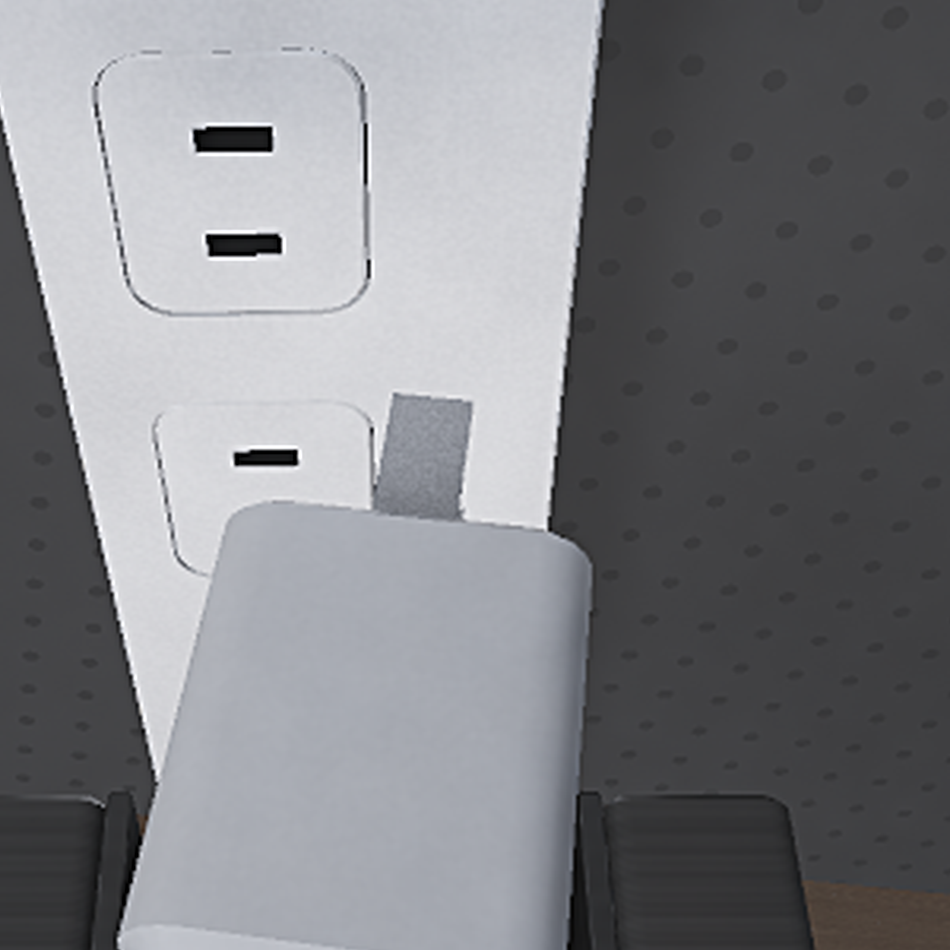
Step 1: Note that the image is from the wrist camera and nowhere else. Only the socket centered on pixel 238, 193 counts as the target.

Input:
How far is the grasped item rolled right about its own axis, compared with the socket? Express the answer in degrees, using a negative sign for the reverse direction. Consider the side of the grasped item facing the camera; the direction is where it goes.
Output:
1

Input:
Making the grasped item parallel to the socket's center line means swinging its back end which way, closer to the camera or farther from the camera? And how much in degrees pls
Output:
1° closer

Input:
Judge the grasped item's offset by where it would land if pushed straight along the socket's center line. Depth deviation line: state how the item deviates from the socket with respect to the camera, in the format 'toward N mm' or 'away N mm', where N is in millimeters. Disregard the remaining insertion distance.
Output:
toward 4.2 mm

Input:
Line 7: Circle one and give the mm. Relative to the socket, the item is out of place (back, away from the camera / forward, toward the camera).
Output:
Forward, toward the camera, 4.2 mm

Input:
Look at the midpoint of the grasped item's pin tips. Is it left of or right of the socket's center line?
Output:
right

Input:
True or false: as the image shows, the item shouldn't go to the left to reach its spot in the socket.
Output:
False

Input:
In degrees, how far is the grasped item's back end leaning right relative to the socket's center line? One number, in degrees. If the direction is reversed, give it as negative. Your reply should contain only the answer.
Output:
-8

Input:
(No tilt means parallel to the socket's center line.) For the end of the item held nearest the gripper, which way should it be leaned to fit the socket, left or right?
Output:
right

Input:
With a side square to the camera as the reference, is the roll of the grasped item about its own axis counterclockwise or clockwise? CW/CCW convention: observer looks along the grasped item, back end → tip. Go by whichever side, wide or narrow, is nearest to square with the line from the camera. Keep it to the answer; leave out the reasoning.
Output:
counterclockwise

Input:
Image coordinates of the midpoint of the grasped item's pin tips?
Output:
(430, 455)

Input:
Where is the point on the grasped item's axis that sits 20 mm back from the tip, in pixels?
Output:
(398, 654)

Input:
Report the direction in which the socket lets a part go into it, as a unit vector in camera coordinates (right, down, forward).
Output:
[0.00, -0.78, 0.63]

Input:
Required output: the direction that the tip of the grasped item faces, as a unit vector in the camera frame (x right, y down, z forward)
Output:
[0.15, -0.77, 0.62]

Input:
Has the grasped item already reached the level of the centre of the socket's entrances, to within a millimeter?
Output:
no

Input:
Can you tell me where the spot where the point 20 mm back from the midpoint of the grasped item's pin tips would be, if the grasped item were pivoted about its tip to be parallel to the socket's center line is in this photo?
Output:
(438, 655)

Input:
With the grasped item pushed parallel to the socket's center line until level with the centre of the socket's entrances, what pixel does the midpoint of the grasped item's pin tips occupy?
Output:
(418, 162)
